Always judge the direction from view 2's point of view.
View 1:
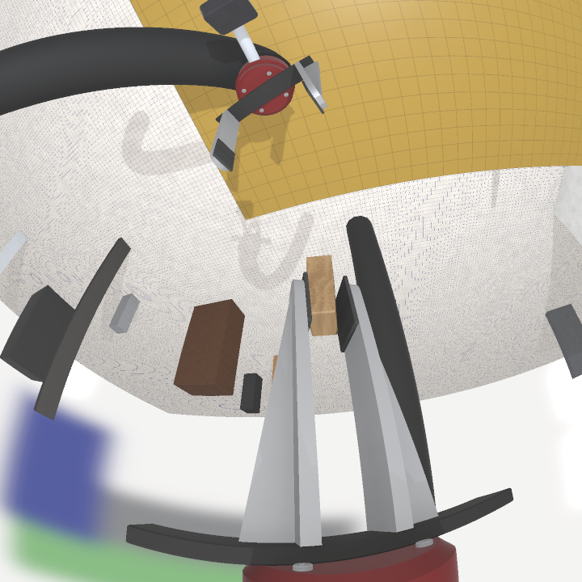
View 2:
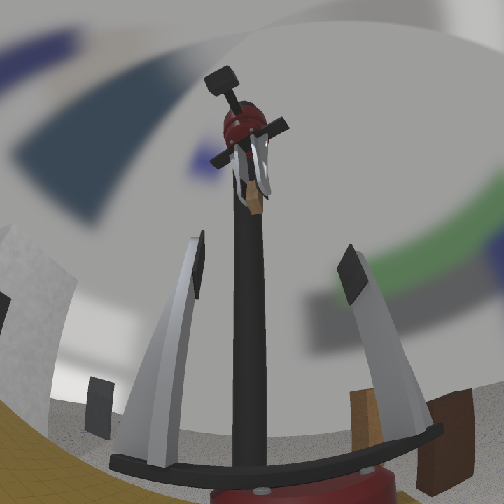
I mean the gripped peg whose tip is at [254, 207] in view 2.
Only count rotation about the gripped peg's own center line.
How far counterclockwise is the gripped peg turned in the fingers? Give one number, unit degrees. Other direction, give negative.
-18
